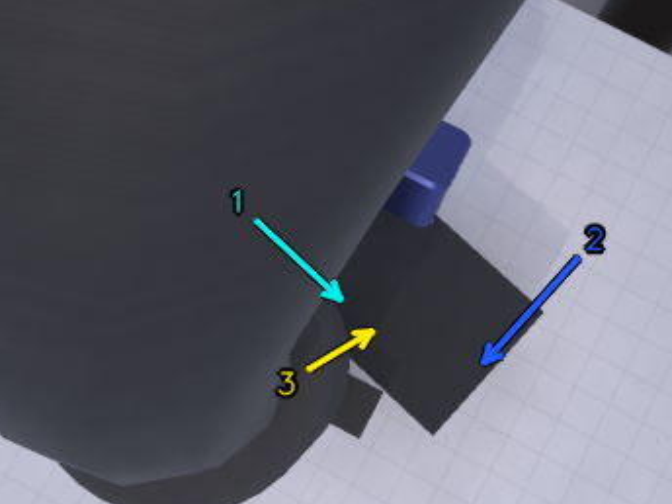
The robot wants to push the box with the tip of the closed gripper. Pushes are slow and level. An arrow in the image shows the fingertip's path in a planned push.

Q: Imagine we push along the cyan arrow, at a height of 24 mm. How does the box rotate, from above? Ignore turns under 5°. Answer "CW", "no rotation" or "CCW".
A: CCW
